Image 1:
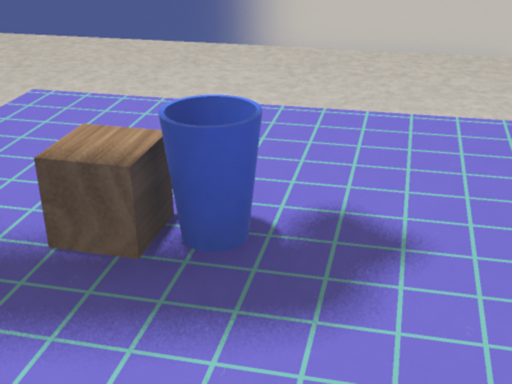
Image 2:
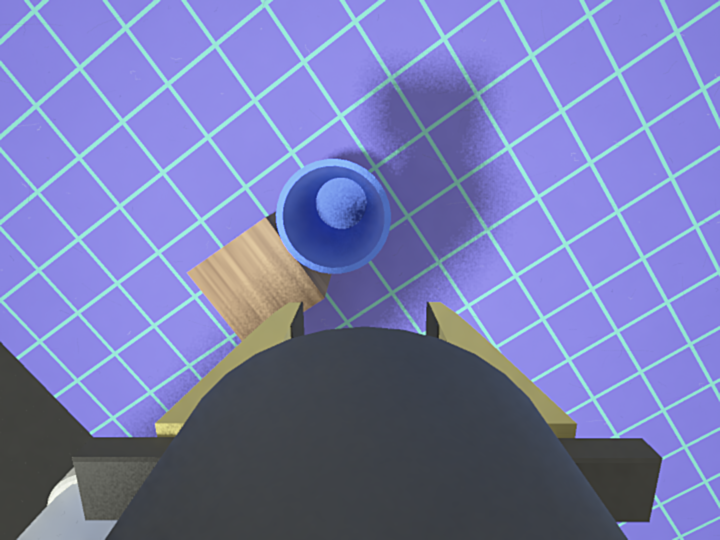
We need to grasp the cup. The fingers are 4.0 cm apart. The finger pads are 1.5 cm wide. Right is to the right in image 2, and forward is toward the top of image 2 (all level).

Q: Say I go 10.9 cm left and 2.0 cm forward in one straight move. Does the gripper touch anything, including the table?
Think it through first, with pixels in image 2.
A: Path of the gripper's tip: (364, 322) to (25, 264)
Height above the table: 19.4 cm to 19.4 cm
Nothing is in the way.
Answer: No.
